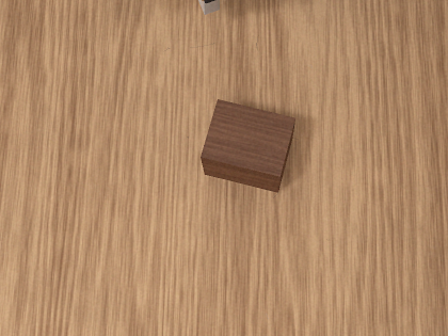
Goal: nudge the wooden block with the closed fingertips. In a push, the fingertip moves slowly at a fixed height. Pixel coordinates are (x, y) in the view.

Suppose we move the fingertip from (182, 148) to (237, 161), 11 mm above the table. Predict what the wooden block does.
It slides, and turns counterclockwise by about 35° (seen from above).
